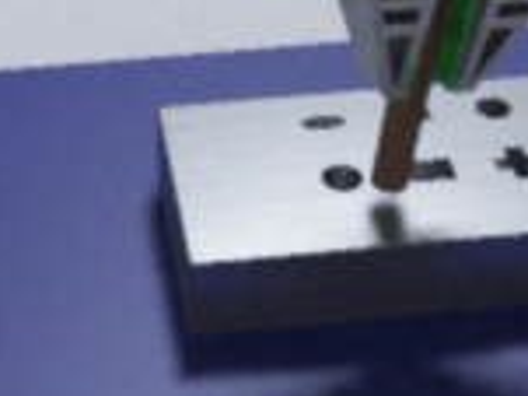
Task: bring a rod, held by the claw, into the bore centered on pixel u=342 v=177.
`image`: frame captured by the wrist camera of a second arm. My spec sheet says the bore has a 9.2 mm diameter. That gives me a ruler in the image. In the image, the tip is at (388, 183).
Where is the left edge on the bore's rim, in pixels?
(319, 175)

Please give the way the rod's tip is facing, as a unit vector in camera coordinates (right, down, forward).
[-0.09, 0.83, 0.56]

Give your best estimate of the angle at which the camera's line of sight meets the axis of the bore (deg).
50 degrees

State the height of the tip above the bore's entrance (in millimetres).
4.7 mm

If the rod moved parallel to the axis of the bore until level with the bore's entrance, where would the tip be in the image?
(386, 200)

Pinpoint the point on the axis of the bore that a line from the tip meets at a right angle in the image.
(343, 160)

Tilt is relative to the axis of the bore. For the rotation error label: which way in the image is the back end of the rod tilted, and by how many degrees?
Right, 5°

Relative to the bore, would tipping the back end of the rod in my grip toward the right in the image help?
No

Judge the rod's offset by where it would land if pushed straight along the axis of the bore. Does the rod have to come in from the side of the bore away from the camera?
No

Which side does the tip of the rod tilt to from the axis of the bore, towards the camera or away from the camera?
towards

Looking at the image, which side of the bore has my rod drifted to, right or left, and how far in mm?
Right, 9.4 mm

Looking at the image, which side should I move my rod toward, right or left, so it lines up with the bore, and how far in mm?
Left, 9.4 mm
